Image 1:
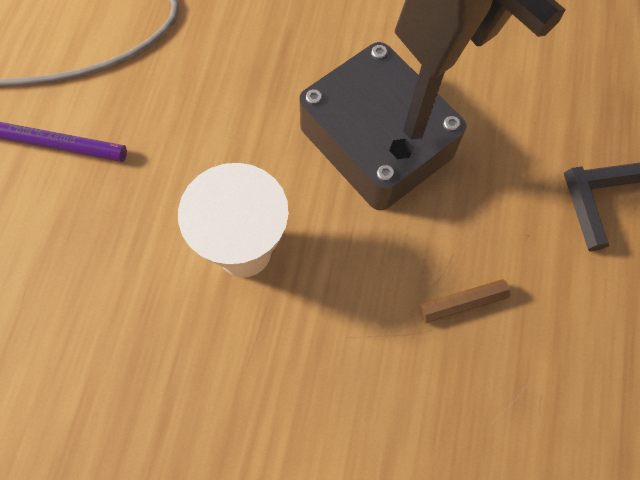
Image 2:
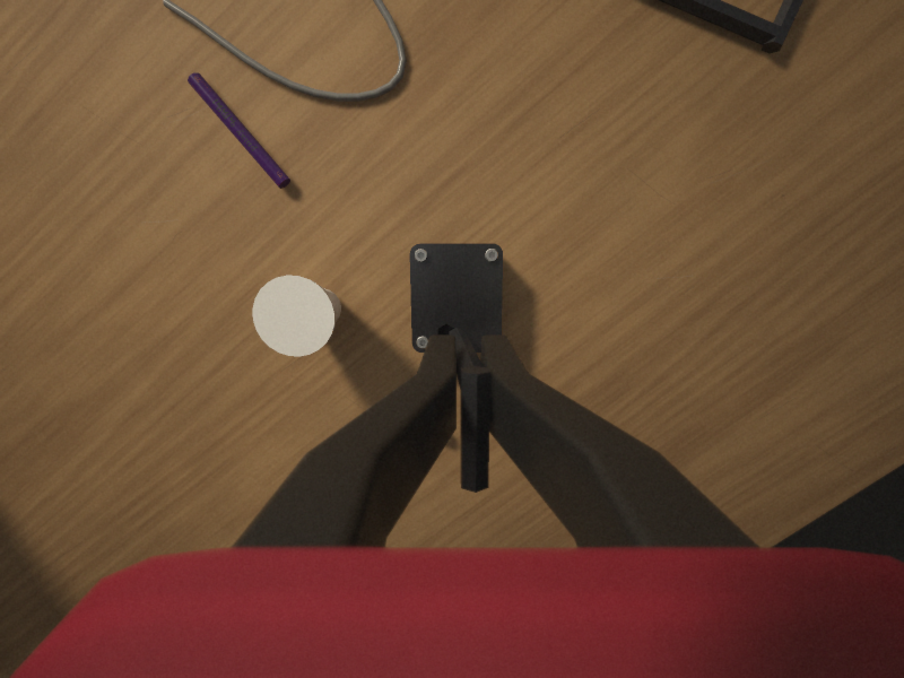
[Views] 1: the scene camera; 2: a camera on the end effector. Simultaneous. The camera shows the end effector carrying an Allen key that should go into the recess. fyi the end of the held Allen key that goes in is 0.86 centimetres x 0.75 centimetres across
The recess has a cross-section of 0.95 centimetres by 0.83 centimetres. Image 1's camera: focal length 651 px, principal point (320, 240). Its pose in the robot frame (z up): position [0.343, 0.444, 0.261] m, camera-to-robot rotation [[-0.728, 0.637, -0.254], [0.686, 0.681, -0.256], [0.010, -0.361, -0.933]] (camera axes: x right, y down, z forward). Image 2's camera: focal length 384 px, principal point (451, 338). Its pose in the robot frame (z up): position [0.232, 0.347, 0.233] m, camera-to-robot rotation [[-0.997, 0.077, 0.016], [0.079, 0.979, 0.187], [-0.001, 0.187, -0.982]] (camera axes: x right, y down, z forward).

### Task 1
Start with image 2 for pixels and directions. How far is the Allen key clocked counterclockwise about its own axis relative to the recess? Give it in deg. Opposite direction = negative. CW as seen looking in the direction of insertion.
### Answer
0

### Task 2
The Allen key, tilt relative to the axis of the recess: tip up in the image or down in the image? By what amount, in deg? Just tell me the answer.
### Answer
down, 1°

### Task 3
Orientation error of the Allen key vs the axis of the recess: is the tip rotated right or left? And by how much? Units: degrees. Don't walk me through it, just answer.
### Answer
left, 3°

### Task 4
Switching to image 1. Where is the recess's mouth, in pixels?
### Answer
(401, 148)

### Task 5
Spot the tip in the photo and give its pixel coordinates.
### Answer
(414, 131)

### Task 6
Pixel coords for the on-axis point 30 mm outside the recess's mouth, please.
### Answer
(412, 104)

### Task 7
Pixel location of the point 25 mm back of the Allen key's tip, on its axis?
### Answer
(426, 89)

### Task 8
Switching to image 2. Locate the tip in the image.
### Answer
(456, 335)

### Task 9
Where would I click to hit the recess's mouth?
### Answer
(446, 333)

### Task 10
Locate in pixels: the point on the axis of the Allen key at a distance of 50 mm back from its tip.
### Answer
(465, 359)

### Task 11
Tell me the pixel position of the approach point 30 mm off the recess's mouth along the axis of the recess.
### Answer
(445, 345)

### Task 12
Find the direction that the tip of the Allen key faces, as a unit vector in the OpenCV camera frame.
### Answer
[-0.05, -0.17, 0.98]

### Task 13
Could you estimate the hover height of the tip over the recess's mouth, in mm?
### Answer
7.5 mm

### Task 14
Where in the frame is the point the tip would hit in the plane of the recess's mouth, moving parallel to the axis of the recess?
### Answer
(456, 333)

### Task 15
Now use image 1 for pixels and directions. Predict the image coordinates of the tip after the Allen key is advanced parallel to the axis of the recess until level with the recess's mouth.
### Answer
(411, 141)
